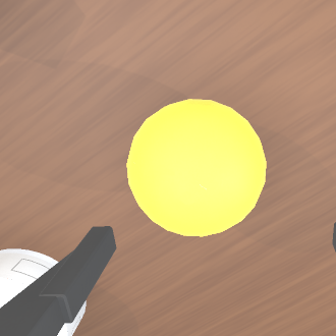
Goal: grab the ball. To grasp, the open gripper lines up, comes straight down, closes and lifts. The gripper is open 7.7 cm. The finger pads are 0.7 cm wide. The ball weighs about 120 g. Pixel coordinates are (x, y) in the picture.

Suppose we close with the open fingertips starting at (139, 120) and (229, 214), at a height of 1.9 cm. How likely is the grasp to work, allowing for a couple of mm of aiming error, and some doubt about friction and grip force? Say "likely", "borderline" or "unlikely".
likely
